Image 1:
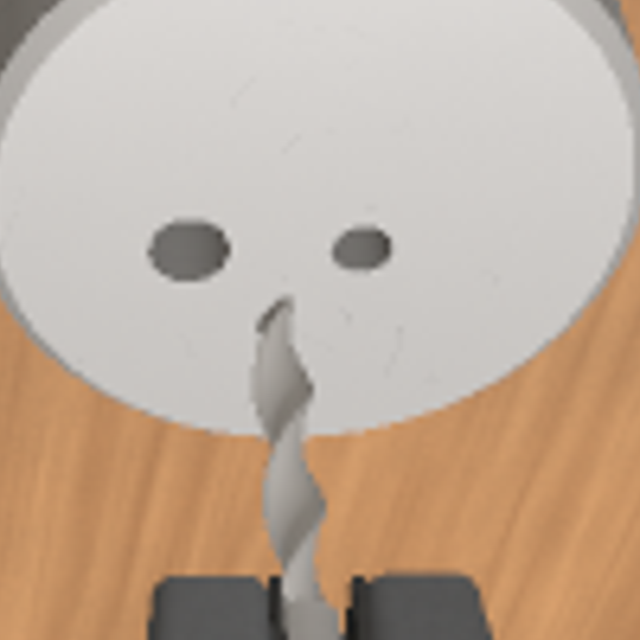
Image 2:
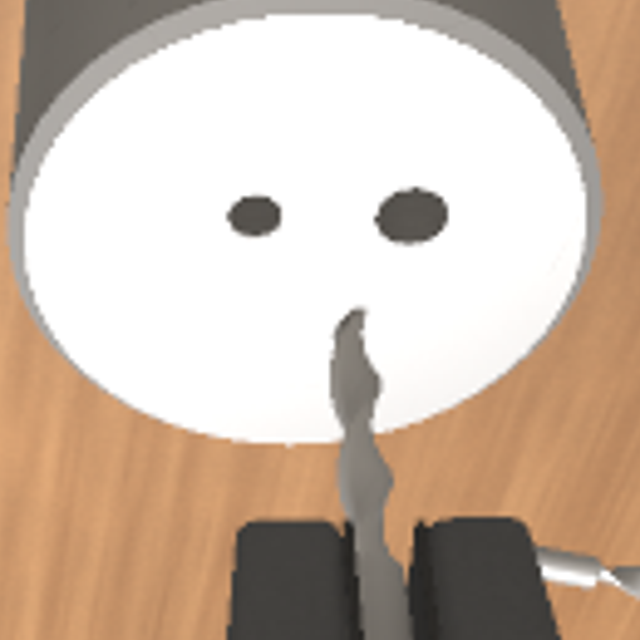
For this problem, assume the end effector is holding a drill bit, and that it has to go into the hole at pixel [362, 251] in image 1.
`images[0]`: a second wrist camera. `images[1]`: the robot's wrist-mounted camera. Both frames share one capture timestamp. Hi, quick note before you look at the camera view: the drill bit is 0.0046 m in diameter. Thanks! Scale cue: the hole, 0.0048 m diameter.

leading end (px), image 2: (349, 324)
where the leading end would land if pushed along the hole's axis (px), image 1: (266, 223)
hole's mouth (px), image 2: (255, 216)
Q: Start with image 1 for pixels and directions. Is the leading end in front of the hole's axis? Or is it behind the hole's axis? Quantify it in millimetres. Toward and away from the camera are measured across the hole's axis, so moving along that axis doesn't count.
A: in front, 4.3 mm
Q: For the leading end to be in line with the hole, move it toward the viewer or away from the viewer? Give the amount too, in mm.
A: away, 4.3 mm
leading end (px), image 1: (276, 315)
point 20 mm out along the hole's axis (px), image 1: (387, 420)
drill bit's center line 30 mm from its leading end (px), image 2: (374, 574)
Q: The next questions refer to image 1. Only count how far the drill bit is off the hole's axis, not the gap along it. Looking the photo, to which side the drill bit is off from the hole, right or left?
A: Left
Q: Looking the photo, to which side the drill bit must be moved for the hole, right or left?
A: Right
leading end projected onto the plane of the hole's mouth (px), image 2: (341, 241)
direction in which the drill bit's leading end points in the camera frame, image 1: [0.00, -0.76, 0.65]
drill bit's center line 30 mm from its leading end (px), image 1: (305, 619)
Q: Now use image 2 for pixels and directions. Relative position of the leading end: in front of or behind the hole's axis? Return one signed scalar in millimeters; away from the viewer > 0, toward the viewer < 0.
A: 3.8
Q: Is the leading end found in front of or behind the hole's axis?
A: behind
